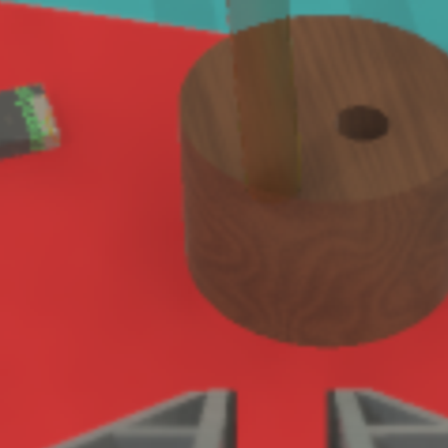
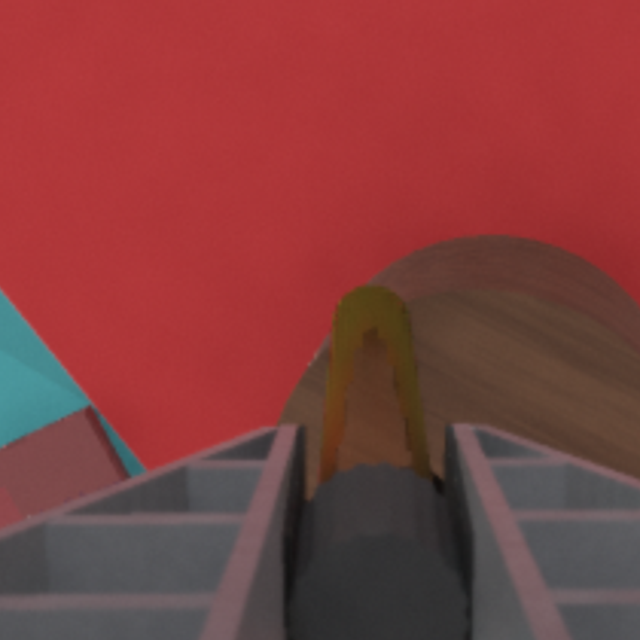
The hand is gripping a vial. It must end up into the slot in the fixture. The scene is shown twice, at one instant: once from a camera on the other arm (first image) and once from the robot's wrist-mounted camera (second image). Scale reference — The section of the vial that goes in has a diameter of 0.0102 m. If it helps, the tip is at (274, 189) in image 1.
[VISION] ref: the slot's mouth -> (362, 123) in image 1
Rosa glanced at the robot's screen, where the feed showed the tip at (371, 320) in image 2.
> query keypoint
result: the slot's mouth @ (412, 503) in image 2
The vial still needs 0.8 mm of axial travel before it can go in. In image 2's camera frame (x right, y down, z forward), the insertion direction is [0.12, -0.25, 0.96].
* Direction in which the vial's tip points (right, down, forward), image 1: [0.07, 0.77, 0.63]
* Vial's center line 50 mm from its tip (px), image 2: (374, 449)
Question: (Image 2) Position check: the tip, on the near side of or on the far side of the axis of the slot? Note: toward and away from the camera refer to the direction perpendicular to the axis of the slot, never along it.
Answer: Near side
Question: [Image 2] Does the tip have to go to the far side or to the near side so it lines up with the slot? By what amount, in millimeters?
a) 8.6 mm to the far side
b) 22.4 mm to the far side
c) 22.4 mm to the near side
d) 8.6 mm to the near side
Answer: b
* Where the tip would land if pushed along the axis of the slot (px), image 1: (274, 192)
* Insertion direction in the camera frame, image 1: [-0.01, 0.70, 0.71]
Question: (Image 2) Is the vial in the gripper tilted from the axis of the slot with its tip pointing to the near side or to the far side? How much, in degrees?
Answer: Far side, 2°
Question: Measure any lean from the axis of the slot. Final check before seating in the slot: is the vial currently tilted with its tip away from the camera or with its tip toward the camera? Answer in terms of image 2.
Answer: It is tilted with its tip 2° away from the camera.
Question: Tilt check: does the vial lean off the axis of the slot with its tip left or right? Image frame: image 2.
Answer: Left
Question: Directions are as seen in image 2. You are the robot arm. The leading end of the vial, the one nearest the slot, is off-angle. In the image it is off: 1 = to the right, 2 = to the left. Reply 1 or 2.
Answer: 2
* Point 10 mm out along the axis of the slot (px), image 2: (404, 532)
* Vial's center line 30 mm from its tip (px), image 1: (261, 45)
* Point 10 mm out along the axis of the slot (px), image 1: (364, 81)
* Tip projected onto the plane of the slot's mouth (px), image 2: (372, 319)
